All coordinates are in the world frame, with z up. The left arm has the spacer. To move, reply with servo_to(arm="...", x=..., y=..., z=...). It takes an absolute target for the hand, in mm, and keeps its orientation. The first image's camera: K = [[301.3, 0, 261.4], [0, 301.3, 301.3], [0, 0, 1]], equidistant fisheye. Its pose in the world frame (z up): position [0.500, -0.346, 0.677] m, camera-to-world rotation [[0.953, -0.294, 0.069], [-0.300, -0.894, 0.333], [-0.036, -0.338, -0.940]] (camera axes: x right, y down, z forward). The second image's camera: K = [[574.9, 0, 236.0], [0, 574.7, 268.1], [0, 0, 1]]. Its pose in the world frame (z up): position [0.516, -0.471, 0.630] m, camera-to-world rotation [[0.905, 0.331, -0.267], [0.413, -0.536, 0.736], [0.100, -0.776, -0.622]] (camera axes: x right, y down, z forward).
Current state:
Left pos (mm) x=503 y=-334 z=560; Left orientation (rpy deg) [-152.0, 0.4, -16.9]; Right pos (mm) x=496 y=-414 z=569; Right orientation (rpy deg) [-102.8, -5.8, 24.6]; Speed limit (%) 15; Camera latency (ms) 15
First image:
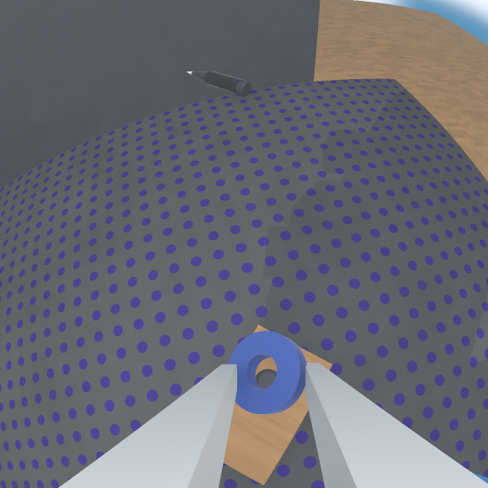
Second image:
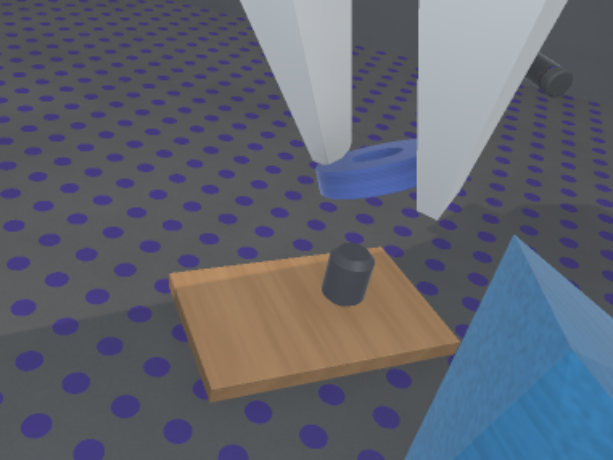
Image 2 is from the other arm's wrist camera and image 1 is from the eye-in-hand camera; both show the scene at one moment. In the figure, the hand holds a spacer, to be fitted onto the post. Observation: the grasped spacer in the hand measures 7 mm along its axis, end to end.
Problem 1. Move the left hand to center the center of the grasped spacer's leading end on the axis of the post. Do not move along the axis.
servo_to(arm="left", x=501, y=-335, z=560)
